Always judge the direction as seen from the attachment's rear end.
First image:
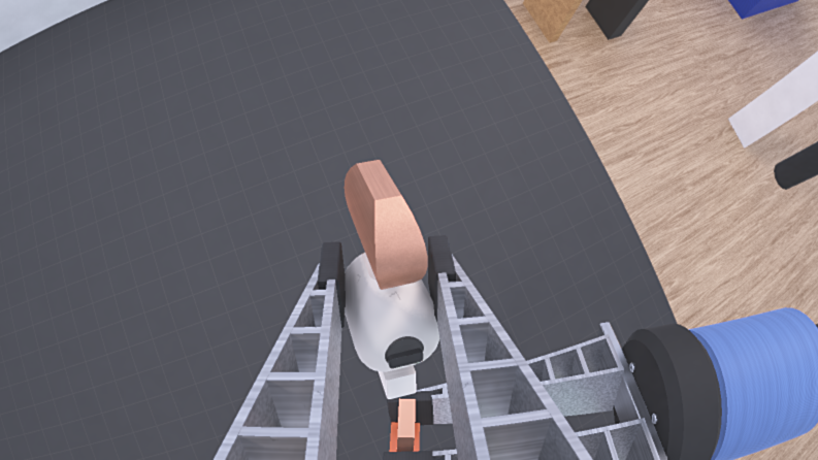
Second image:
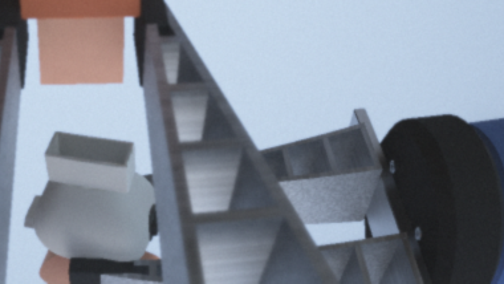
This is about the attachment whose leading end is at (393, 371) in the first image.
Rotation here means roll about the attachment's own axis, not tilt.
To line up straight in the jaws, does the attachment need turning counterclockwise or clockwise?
clockwise
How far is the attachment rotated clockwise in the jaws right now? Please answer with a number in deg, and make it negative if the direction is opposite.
-13
